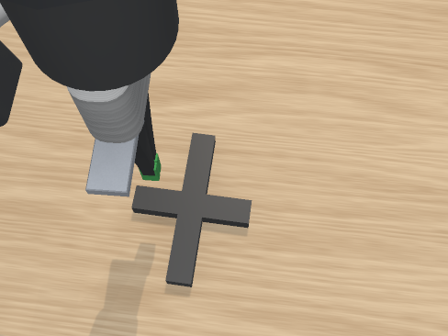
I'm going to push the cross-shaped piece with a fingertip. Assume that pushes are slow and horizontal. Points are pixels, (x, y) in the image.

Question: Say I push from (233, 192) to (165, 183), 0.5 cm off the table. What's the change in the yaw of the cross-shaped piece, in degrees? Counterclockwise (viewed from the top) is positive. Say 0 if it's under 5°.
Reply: 32
